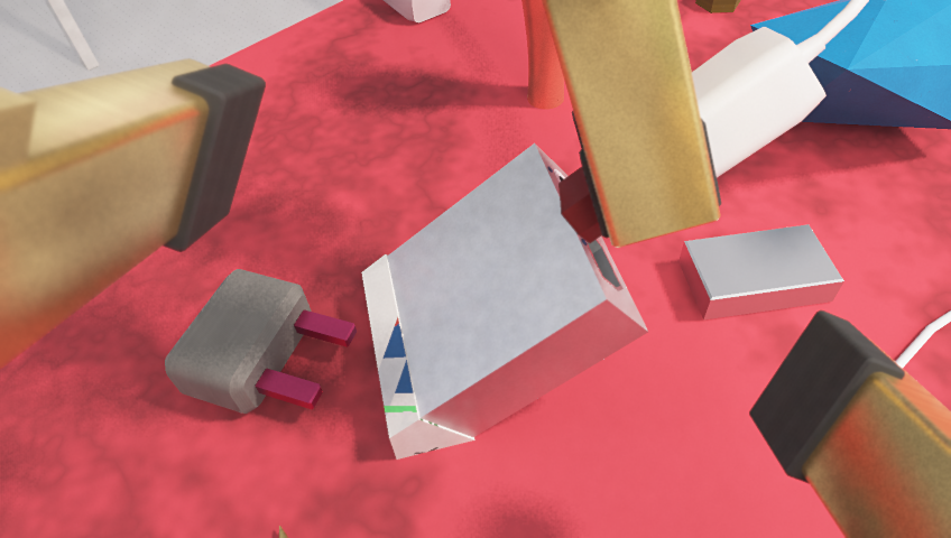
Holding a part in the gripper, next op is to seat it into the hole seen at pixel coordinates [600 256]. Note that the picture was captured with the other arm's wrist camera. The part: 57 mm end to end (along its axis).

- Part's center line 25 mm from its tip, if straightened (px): (663, 151)
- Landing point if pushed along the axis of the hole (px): (561, 223)
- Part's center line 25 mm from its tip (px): (663, 151)
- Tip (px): (573, 215)
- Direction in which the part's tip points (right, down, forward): [-0.77, 0.54, 0.34]
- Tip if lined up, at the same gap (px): (611, 249)
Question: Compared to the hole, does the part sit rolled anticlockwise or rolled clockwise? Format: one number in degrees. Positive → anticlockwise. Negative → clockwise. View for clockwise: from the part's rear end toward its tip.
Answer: -28
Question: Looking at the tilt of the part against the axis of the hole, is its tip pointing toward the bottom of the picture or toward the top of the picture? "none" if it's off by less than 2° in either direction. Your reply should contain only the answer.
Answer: none
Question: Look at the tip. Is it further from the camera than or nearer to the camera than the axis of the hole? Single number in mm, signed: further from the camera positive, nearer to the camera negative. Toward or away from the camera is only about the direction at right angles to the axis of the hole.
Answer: -15.2
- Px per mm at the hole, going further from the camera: 0.8
